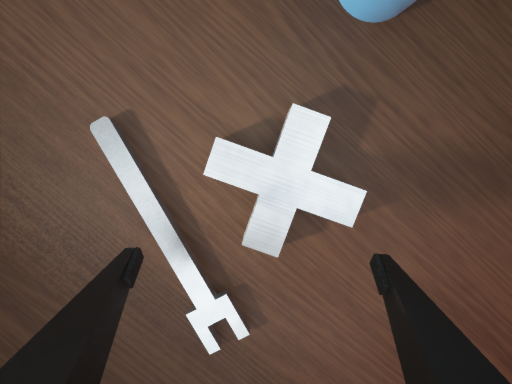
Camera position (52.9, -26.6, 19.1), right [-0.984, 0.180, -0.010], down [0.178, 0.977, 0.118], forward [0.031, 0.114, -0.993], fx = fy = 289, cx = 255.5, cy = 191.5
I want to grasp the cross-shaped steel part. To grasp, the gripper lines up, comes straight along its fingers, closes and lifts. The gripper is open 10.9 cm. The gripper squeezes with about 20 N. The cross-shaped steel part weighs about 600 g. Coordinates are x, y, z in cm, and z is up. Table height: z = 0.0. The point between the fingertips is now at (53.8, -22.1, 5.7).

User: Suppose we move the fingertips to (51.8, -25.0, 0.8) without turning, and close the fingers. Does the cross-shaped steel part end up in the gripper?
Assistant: Yes
